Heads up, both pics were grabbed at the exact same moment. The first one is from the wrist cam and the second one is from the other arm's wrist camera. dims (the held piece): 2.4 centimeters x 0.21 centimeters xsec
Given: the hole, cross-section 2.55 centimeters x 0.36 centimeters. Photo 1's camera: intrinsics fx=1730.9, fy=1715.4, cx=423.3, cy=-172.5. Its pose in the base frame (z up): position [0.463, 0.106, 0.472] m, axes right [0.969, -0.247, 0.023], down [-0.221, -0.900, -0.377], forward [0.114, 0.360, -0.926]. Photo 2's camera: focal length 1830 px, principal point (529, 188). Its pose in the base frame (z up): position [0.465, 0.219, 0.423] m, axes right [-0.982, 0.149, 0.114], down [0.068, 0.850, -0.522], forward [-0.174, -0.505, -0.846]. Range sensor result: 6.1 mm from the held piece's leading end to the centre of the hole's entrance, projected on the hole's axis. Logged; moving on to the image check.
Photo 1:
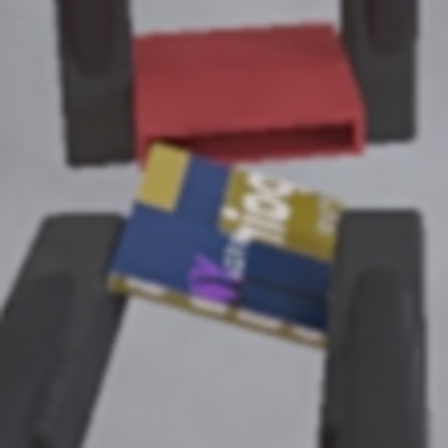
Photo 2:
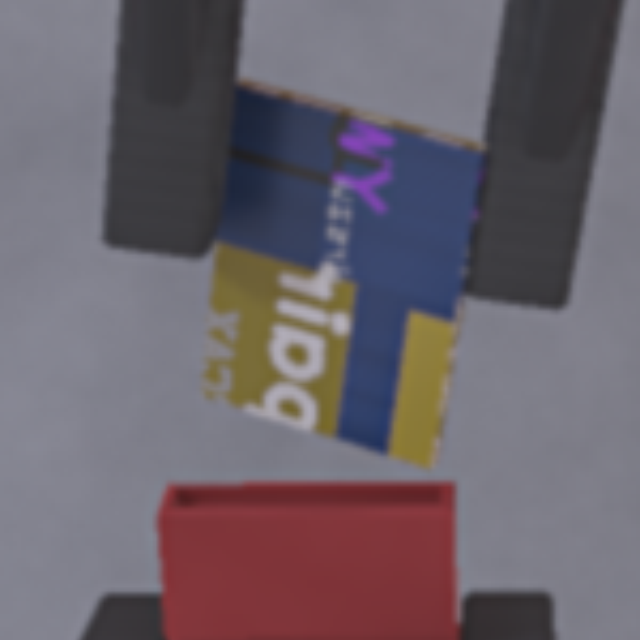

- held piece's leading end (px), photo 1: (248, 179)
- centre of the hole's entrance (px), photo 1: (252, 143)
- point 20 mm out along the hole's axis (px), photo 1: (266, 221)
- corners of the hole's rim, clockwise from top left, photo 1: (147, 138), (354, 122), (355, 148), (148, 164)
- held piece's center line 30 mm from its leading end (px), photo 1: (222, 303)
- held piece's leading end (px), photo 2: (317, 428)
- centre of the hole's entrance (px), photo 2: (307, 495)
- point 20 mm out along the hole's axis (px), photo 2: (298, 301)
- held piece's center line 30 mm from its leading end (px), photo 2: (356, 134)
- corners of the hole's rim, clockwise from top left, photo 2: (177, 486), (442, 485), (441, 504), (170, 505)
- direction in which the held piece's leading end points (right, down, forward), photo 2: [-0.16, 0.91, 0.38]
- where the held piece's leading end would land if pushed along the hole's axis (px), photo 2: (320, 486)
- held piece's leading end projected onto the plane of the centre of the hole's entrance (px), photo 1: (244, 156)
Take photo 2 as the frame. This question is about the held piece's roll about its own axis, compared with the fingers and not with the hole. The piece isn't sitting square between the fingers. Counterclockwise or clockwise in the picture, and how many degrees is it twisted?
Clockwise, 19°
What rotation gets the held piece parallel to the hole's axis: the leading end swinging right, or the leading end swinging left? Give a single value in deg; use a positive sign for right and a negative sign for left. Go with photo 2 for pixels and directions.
9
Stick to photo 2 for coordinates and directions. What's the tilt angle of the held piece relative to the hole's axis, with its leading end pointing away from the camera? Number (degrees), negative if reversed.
4
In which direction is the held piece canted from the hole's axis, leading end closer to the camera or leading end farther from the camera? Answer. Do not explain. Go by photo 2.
farther
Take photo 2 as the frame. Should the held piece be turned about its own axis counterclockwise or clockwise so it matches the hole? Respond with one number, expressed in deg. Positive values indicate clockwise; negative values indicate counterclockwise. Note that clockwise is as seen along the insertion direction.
-19
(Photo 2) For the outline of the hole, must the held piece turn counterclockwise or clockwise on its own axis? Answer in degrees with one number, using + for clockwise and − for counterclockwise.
-19
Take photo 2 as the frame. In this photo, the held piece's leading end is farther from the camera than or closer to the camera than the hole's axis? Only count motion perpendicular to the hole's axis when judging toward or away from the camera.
farther
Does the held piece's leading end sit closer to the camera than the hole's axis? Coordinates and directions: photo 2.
no
